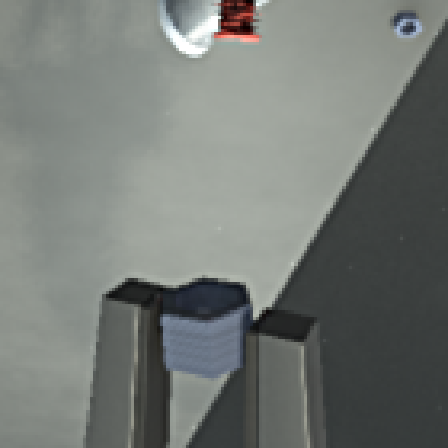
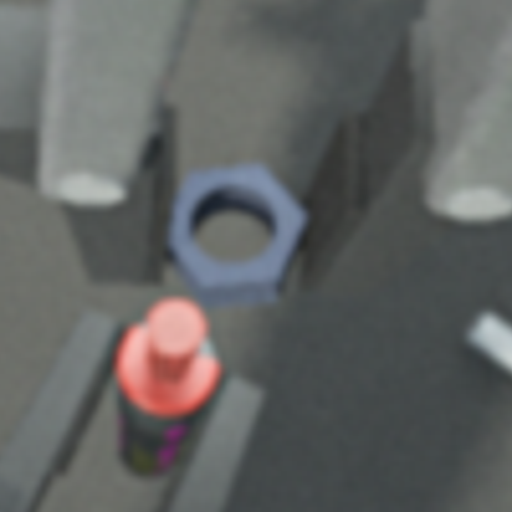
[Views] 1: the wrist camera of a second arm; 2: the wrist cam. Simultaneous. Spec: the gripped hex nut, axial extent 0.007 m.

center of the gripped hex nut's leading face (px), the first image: (205, 297)
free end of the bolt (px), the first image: (236, 38)
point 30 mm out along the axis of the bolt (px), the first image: (233, 252)
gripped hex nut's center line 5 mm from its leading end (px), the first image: (209, 336)
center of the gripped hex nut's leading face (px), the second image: (233, 250)
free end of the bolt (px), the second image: (176, 327)
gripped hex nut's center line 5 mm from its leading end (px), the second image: (232, 231)
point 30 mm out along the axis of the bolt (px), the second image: (190, 266)
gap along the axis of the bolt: 36 mm
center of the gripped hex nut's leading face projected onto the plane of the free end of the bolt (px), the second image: (206, 328)
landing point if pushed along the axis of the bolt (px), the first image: (211, 37)
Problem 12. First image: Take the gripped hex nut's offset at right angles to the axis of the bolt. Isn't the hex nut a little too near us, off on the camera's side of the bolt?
No
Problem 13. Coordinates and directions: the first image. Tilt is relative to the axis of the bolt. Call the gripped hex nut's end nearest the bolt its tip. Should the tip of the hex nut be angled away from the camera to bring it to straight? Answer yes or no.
yes
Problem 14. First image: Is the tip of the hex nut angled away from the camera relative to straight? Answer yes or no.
no
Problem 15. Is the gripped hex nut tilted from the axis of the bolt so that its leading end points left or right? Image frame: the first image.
left
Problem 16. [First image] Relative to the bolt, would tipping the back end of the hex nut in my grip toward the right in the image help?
No
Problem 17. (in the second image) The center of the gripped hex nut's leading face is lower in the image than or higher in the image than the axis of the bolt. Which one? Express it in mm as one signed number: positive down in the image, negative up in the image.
0
